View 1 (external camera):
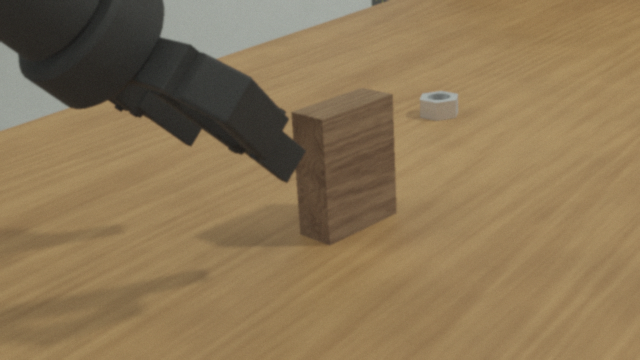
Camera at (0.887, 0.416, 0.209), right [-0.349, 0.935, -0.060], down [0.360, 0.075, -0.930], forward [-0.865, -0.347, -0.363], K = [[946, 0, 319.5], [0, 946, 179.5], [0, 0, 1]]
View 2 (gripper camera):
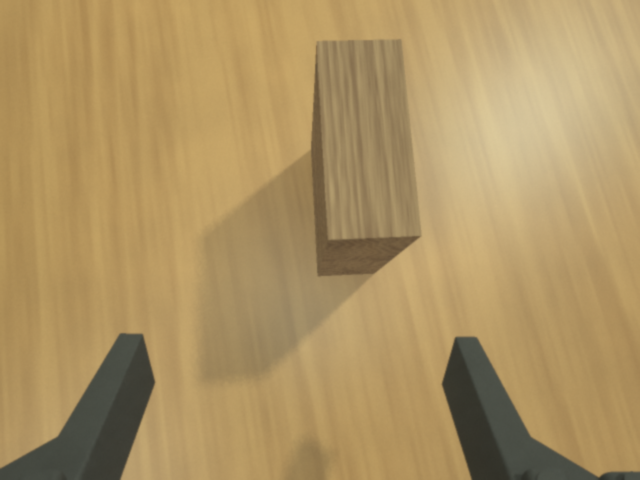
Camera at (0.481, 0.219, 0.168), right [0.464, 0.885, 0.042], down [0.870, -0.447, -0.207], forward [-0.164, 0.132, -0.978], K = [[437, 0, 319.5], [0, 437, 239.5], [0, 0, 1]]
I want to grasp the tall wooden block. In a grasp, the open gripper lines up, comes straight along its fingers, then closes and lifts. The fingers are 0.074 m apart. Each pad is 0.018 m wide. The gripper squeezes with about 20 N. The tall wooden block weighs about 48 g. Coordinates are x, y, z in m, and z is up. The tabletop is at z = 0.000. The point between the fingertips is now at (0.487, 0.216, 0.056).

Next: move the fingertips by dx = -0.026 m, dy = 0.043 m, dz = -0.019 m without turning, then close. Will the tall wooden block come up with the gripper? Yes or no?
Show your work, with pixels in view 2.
Open fingertips: (266, 211) and (500, 216)
Their height above the table: 0.036 m
Way in: clear.
The fingers overlap it by 0.030 m from their tips.
Width at the pads: 0.026 m
Once gripped, the pads press on it head-on.
Weight: about 48 g
Center of mass: (351, 180)
The pads can hold that.
Answer: Yes
